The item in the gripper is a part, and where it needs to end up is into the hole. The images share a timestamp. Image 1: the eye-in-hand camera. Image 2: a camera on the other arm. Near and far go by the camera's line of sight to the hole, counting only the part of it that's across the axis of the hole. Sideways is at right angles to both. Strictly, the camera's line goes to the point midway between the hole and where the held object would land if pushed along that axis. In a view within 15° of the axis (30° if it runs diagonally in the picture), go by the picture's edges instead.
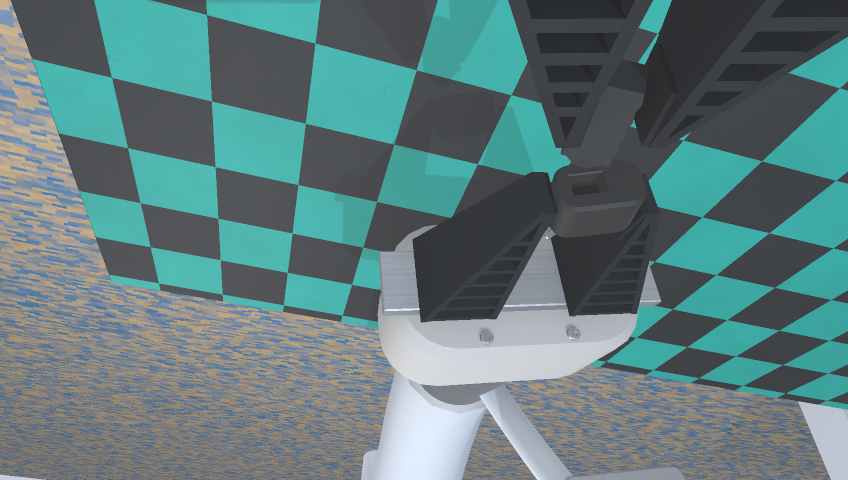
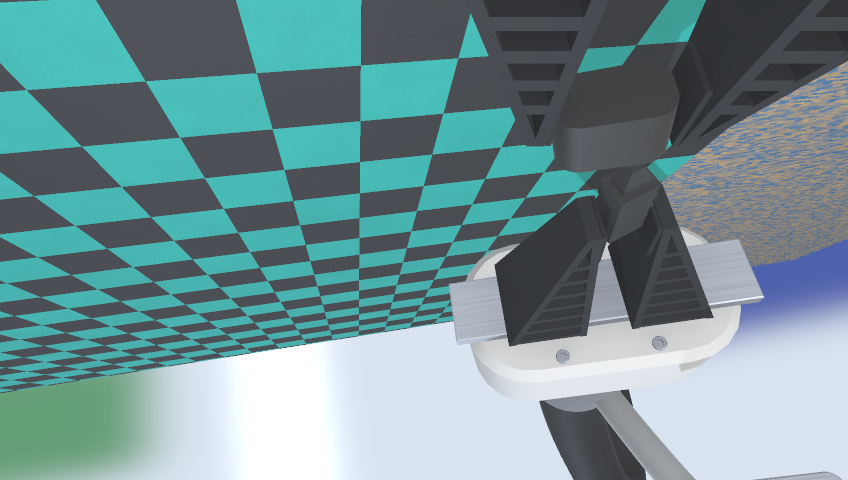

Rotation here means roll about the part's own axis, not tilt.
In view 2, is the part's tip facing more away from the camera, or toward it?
toward
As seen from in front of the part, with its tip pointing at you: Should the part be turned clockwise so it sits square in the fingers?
yes
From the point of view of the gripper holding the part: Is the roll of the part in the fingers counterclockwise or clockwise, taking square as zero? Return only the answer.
clockwise
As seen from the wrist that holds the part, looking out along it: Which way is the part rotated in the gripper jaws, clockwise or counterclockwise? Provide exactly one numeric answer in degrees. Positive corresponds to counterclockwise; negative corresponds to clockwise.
-20
